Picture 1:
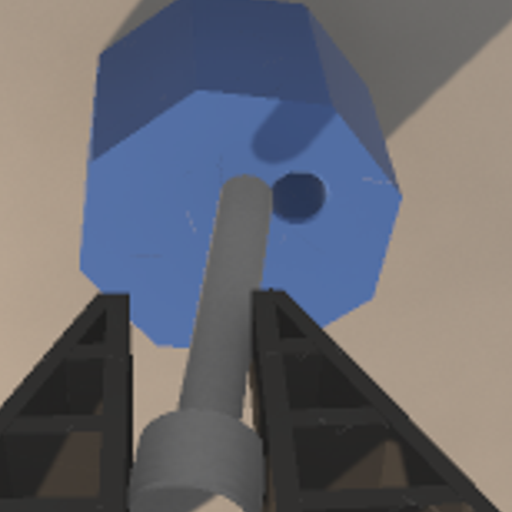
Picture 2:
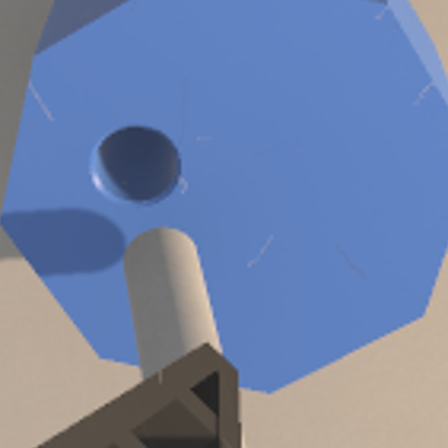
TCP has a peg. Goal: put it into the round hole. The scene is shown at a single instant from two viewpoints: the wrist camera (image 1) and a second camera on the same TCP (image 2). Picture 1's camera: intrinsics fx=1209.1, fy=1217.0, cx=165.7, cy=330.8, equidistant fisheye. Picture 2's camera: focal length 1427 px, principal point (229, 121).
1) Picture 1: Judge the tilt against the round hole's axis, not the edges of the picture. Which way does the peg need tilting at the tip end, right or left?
Left
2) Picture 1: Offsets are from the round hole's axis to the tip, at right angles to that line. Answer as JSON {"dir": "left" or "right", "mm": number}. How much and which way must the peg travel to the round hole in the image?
{"dir": "right", "mm": 7.0}
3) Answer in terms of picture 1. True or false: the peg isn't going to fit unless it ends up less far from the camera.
False
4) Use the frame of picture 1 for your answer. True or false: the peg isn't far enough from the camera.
True
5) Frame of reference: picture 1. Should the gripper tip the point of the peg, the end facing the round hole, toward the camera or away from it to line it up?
Away from it
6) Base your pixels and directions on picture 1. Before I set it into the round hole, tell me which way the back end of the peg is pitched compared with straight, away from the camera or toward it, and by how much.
Away from the camera by 2°
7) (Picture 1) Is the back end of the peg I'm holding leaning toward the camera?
No.
